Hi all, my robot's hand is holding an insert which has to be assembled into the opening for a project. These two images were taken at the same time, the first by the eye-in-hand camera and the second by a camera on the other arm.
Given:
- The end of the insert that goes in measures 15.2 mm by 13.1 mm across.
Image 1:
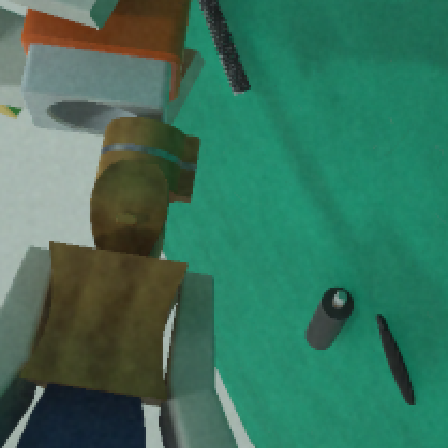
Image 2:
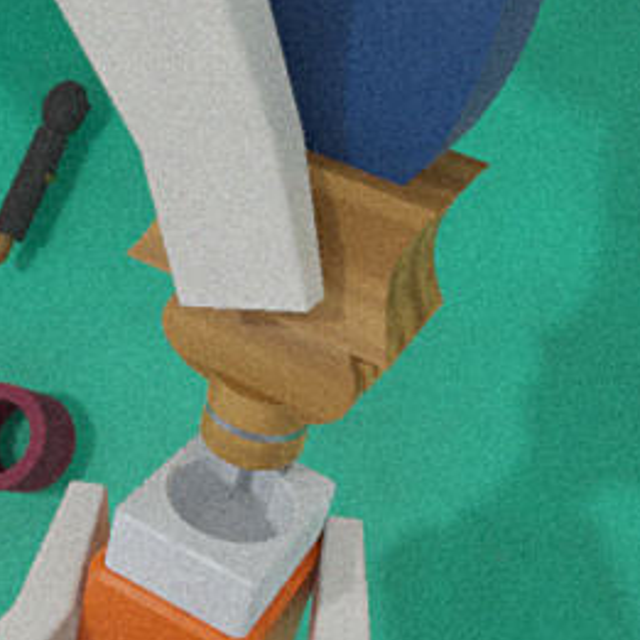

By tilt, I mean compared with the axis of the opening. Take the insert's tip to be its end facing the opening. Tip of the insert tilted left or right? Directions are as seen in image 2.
Right
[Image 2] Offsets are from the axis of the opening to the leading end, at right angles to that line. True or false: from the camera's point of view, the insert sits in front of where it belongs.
False
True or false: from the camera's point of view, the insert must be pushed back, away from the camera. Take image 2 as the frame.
False
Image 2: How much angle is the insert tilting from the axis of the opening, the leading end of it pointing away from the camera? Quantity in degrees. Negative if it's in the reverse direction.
1.2
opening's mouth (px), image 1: [95, 118]
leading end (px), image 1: [147, 131]
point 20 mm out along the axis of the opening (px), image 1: [74, 239]
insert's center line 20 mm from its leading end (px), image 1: [124, 254]
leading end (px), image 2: [251, 437]
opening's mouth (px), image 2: [233, 494]
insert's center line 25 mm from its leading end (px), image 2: [295, 261]
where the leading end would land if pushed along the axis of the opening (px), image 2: [248, 449]
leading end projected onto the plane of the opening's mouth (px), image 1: [148, 120]
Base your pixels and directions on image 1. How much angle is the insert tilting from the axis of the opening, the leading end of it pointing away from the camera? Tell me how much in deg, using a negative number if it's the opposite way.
1.3
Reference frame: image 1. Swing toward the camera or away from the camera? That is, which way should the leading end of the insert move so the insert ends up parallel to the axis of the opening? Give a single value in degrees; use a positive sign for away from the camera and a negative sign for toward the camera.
-1.3
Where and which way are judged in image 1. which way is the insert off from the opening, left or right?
right
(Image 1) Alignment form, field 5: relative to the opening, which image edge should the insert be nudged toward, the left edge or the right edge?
Left edge
